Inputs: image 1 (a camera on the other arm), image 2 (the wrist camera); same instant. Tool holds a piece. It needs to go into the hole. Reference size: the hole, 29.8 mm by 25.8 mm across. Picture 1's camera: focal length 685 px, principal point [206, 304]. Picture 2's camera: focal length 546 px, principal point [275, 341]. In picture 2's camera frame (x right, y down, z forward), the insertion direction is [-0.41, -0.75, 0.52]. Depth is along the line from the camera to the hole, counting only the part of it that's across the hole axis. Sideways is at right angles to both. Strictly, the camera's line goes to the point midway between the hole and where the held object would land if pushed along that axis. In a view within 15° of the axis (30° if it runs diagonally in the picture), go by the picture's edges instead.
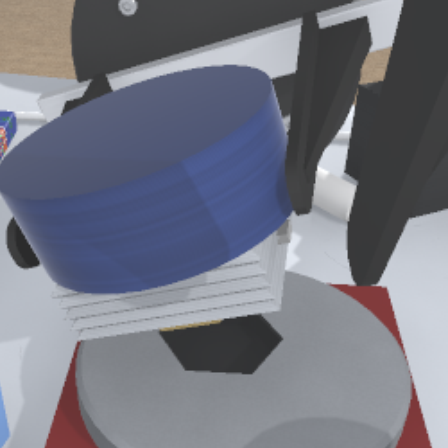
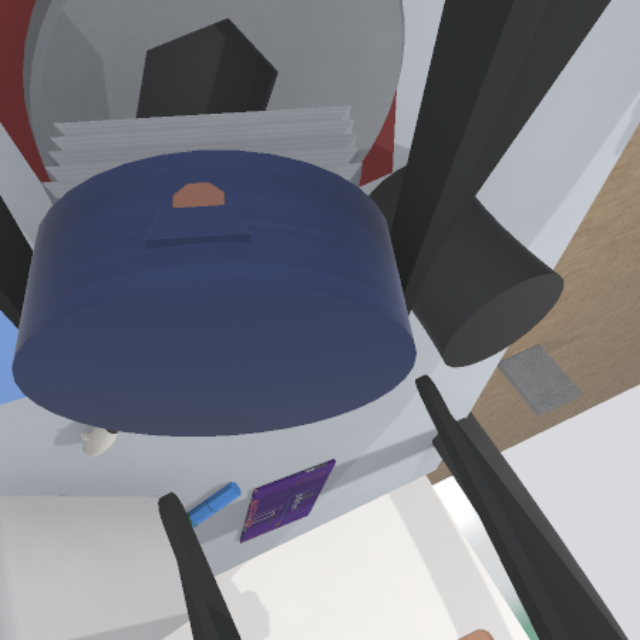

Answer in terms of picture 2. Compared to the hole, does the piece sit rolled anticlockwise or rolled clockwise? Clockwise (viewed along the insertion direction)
clockwise

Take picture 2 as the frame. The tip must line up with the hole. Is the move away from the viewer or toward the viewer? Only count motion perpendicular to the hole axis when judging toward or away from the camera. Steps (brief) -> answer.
Picture 2: tip at [215, 176], hole at [207, 101]
Picture 1: tip at [199, 293], hole at [220, 335]
Let g be the gap along the axis, d the offset away from picture 2's camera, and s the offset to the right in picture 2
s ≈ -6.3 mm
In picture 2 it looks 11.0 mm out along the axis: 0.58 g + 0.82 d + 0.04 s = 11.0
In picture 1 it looks 9.3 mm out along the axis: 0.77 g - 0.62 d + 0.15 s = 9.3
Solving: g = 15.5 mm, d = 2.7 mm
Final answer: toward

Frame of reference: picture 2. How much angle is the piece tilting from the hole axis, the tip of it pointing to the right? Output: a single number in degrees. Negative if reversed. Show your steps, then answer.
Tip at [215, 176]
30 mm back along its center line: [218, 310]
If it were straight, that would be at [282, 288]
The difference has a component of 65.8 px to the left
At about 6.26 px/mm, that's 65.8 / 6.26 = 10.5 mm
Its back end leans asin(10.5 / 30) = 20° that way, so its tip points to the right
Final answer: 20
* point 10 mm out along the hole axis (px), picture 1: [222, 302]
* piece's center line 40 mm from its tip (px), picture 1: [131, 137]
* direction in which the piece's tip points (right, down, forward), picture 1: [0.32, 0.75, 0.58]
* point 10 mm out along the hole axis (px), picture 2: [225, 129]
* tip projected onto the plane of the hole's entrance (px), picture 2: [187, 130]
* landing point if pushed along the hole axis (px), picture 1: [197, 345]

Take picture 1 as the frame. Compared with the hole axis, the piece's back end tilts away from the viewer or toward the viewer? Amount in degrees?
toward, 1 deg

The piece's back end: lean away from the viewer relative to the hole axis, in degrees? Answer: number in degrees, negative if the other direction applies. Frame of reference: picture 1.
-1

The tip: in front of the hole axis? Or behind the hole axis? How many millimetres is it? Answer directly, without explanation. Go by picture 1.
in front, 4.1 mm

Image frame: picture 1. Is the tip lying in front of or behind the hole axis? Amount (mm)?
in front, 4.1 mm
